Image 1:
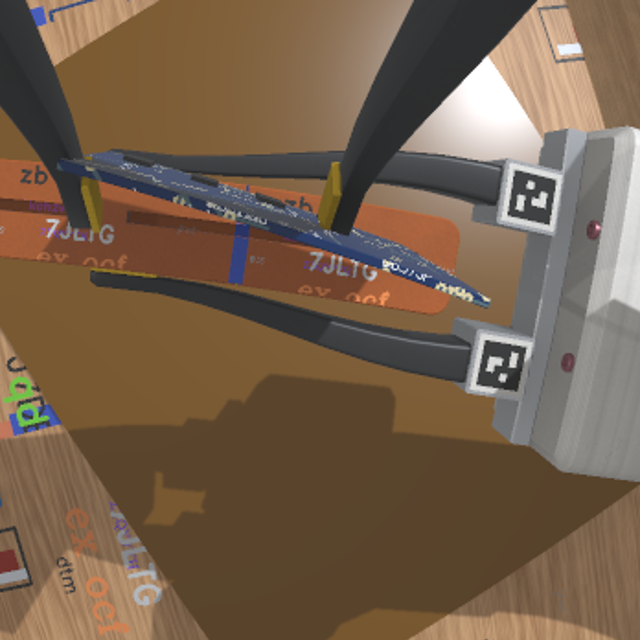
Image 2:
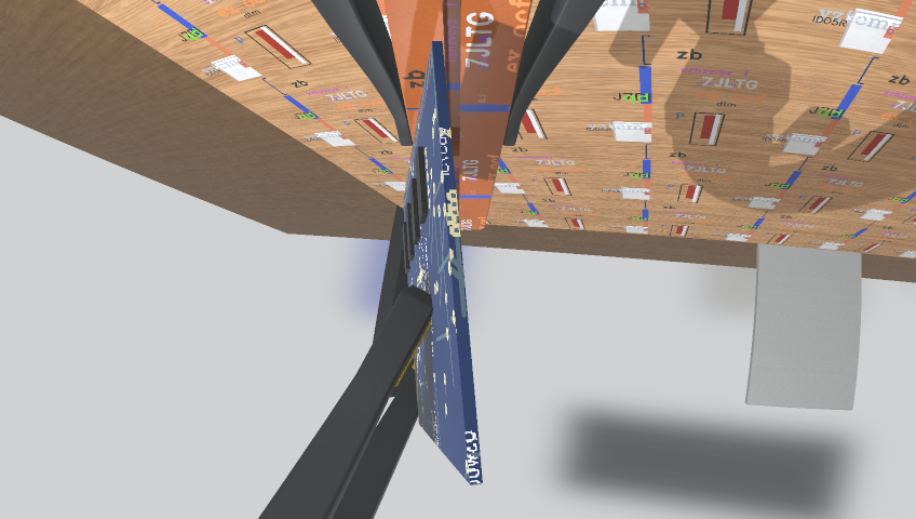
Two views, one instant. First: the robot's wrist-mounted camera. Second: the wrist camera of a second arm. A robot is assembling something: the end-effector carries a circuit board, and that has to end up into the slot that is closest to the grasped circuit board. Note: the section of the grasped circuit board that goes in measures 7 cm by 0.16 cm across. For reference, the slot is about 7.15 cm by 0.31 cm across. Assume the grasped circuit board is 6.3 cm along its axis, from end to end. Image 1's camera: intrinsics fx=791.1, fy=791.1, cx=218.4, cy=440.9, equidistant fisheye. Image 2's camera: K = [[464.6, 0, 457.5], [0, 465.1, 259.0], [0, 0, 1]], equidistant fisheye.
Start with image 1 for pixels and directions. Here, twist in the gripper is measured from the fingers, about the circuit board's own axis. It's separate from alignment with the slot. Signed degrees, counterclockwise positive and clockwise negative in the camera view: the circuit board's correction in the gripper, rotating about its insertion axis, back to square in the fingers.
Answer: 16°
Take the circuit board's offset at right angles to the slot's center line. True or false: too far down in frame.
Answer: False
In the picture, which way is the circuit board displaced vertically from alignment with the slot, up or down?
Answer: Up
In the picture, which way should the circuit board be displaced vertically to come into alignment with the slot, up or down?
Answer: Down
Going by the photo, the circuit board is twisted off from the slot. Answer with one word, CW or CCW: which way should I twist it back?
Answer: CCW
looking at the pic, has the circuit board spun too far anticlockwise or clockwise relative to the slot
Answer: clockwise
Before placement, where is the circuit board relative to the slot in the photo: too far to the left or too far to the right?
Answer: It's too far to the left.
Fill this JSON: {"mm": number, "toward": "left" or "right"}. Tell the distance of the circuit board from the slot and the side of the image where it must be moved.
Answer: {"mm": 4.0, "toward": "right"}
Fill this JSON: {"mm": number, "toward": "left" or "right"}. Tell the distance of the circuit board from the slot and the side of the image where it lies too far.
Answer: {"mm": 4.0, "toward": "left"}
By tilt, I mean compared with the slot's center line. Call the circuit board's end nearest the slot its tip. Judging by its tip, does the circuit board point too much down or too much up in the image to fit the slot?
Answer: up
